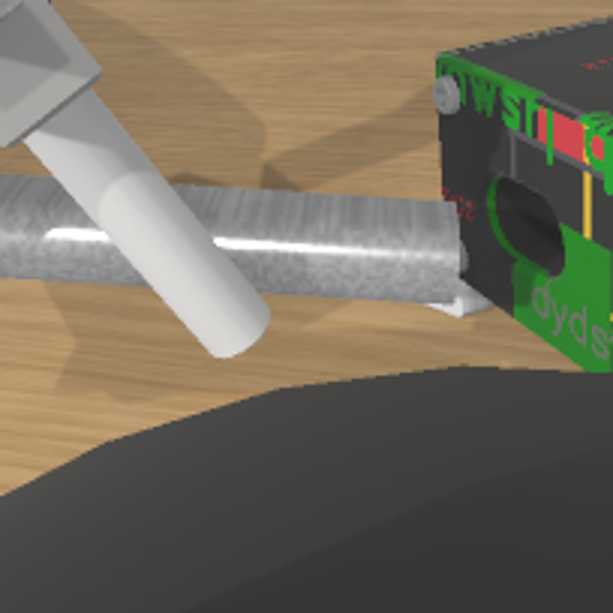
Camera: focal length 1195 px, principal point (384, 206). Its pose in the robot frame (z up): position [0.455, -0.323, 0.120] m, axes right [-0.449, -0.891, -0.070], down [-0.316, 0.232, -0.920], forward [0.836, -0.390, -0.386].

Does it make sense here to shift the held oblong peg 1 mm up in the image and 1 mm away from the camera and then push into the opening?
Not yet. Swing the held oblong peg's tail end 19 degrees down in the image and 21 degrees towards the camera, pivoting on its tip. Then make that move, and push it straight in.
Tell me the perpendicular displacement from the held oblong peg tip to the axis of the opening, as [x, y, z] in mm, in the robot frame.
[1.0, 0.0, 0.5]
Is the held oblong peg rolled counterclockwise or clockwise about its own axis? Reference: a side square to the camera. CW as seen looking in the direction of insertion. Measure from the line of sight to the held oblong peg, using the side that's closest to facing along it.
clockwise
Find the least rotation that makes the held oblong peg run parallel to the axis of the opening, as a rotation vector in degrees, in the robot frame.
[-8, 0, 27]
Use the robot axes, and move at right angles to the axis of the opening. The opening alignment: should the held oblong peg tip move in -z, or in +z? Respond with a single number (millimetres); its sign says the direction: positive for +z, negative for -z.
0
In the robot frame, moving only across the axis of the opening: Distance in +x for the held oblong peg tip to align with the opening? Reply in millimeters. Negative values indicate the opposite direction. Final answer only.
1
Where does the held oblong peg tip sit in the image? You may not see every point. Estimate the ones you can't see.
(454, 252)
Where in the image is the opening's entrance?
(519, 227)
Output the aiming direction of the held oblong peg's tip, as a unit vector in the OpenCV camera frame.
[1.00, 0.06, 0.02]
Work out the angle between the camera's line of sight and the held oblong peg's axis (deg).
85 degrees
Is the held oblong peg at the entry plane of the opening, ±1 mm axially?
no
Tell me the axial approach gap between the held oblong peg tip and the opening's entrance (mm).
12 mm
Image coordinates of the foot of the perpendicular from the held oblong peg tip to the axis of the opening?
(450, 246)
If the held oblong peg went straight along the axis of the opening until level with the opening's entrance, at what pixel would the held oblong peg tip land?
(523, 232)
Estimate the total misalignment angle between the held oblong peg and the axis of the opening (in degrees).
28 degrees
